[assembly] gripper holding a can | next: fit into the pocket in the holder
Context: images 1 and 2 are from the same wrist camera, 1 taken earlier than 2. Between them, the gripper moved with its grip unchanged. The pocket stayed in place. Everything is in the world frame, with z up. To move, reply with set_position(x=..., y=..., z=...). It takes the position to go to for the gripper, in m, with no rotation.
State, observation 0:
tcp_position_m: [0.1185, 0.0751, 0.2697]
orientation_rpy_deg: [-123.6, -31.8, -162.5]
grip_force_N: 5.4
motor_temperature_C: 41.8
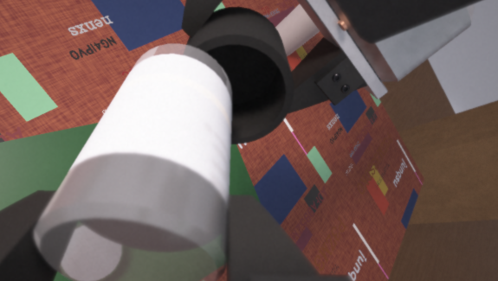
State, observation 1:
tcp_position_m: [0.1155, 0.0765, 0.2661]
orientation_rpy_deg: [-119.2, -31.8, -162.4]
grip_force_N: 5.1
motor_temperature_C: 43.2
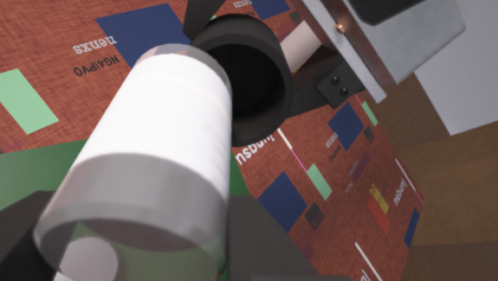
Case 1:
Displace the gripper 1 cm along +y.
set_position(x=0.1155, y=0.0865, z=0.2661)

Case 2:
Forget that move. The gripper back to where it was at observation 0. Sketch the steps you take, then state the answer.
Now at [0.1155, 0.0765, 0.2661]
Move by [0.0030, -0.0014, 0.0036]
x: 0.1155 + 0.0030 = 0.1185
y: 0.0765 - 0.0014 = 0.0751
z: 0.2661 + 0.0036 = 0.2697
So: set_position(x=0.1185, y=0.0751, z=0.2697)
